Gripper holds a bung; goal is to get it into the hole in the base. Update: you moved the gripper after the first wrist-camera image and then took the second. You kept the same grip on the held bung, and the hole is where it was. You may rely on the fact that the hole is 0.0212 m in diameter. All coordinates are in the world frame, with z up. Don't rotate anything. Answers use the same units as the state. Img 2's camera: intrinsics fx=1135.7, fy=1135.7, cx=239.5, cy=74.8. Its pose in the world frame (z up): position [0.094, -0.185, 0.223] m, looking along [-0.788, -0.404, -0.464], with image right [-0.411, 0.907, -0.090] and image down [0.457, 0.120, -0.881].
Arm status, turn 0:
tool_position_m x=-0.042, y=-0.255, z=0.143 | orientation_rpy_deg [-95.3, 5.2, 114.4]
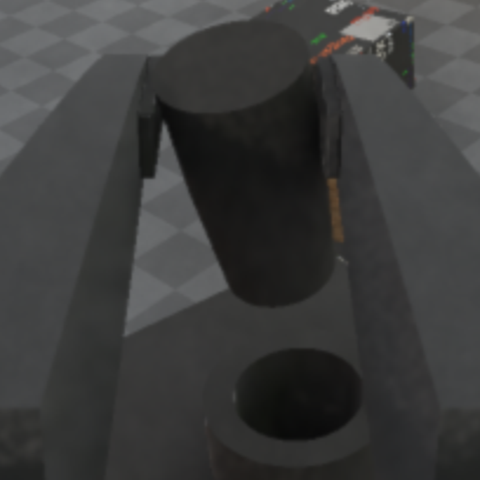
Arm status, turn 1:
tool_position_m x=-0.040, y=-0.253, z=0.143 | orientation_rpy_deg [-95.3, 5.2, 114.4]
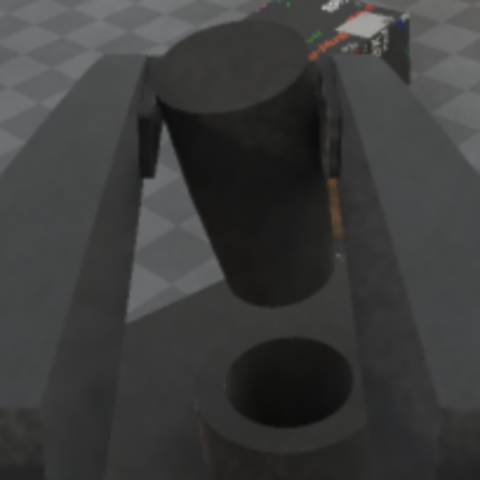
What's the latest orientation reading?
[-95.3, 5.2, 114.4]
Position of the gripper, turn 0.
x=-0.042, y=-0.255, z=0.143
